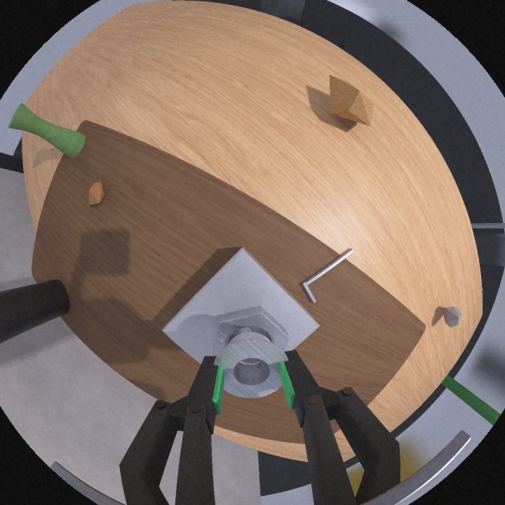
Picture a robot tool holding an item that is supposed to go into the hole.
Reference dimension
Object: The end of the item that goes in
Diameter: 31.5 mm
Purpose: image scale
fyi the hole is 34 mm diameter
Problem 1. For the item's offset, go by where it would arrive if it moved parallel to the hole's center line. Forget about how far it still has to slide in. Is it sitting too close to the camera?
Yes
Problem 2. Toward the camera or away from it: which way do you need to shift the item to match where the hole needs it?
Away
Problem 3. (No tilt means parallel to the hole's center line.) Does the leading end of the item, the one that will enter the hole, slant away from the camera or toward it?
away
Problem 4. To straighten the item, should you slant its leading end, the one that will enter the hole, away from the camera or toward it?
toward
